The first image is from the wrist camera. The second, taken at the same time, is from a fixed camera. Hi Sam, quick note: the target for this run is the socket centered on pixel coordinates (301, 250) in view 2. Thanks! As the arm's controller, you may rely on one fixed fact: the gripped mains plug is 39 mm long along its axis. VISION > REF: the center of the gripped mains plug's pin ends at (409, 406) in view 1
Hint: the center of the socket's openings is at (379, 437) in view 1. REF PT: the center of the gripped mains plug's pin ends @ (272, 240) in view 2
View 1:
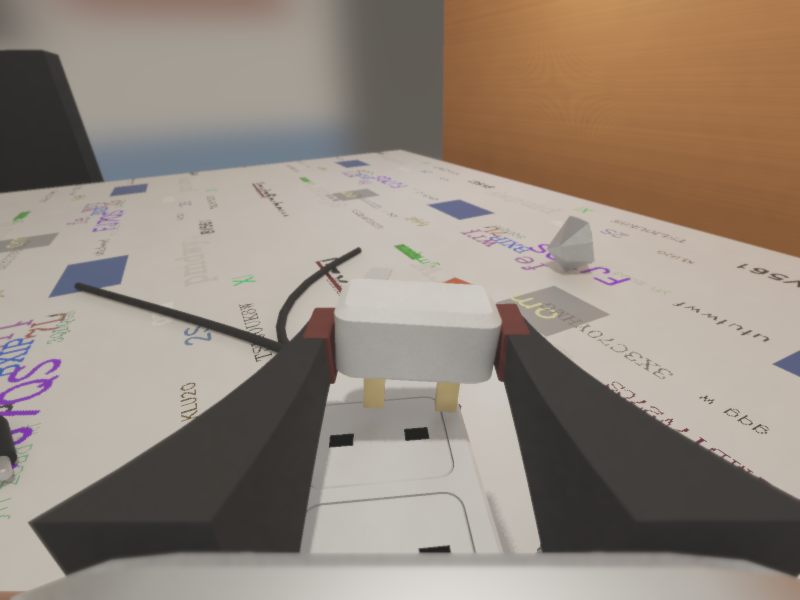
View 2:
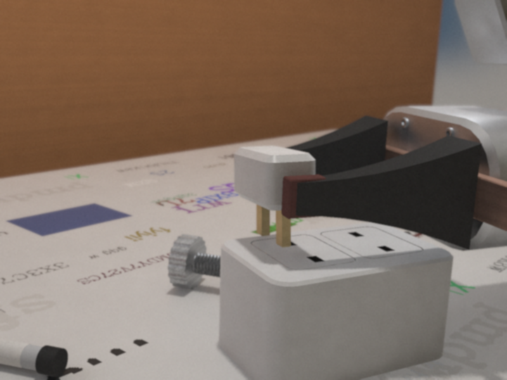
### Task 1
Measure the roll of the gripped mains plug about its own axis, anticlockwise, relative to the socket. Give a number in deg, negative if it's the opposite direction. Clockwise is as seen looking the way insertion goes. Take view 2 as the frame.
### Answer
-6
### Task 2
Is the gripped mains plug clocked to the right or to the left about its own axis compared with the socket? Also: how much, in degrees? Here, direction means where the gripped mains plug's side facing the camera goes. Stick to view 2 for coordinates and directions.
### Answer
Left, 6°
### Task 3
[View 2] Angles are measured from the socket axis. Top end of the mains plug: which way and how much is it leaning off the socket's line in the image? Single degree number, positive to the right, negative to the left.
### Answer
-3°
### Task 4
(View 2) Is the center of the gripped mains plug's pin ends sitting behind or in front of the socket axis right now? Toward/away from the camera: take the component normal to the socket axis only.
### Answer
Behind
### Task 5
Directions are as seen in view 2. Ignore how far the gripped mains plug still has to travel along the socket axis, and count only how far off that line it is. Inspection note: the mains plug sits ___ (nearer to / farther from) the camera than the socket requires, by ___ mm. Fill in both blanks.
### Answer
Farther from, 4.0 mm
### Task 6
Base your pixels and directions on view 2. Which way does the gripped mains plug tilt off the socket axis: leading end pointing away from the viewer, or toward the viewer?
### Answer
Toward
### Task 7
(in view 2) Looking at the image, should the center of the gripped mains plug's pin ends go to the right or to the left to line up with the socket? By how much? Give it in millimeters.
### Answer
Right, 12.4 mm
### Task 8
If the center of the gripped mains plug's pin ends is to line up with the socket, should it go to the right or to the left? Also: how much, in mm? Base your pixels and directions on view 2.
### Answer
Right, 12.4 mm
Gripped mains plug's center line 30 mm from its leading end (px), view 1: (416, 323)
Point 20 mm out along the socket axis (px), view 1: (374, 383)
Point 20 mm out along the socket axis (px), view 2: (303, 205)
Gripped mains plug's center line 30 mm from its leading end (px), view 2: (272, 170)
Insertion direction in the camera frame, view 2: [-0.03, 0.97, 0.23]
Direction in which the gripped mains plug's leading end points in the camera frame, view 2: [0.01, 0.99, 0.16]
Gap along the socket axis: 2.9 mm
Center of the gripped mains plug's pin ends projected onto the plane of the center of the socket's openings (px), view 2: (272, 246)
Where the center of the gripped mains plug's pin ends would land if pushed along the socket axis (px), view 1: (409, 413)
